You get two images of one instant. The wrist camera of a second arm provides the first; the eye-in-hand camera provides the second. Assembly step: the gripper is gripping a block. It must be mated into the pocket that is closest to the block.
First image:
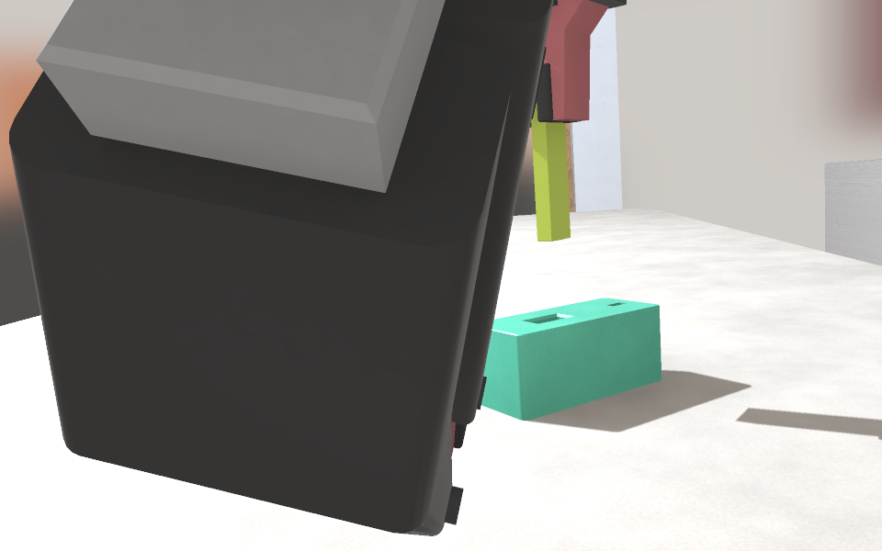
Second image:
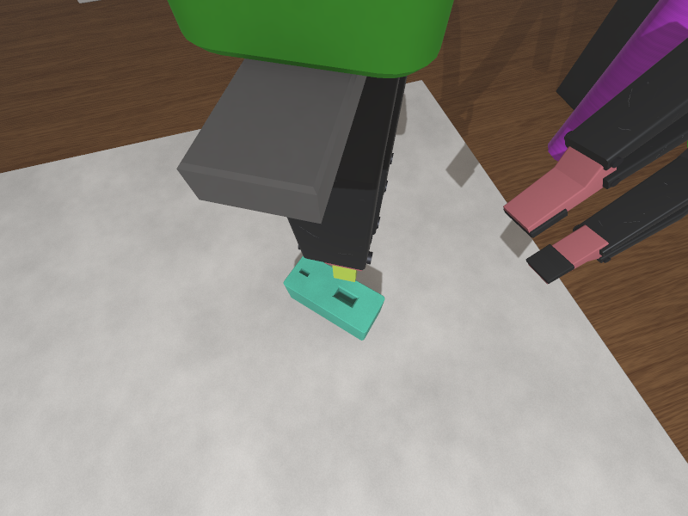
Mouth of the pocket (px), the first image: [548, 318]
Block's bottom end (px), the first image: [554, 239]
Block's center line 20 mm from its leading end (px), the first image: [551, 184]
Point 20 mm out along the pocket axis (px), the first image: [545, 265]
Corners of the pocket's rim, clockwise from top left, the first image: [525, 320], [557, 314], [570, 316], [538, 323]
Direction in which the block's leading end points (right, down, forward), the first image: [0.07, 0.99, 0.12]
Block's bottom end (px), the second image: [345, 276]
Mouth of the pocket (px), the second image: [345, 296]
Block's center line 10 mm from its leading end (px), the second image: [345, 269]
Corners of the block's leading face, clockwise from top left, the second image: [335, 269], [357, 274], [355, 282], [333, 277]
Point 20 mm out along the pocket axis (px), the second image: [345, 286]
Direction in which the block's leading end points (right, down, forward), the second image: [0.01, 0.44, 0.90]
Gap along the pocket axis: 29.5 mm
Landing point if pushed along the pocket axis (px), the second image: [345, 291]
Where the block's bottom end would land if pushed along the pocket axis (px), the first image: [558, 318]

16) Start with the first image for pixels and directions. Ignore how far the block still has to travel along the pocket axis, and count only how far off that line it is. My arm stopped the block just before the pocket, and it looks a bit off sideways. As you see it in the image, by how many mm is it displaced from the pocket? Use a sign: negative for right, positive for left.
-3.7 mm

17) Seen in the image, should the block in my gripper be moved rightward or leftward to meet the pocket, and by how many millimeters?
Leftward, 3.7 mm

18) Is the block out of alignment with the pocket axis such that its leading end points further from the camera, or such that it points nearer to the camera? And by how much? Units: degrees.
0°

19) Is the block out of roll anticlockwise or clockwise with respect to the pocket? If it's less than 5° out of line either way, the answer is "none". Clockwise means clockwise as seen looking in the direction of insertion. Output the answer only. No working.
Anticlockwise
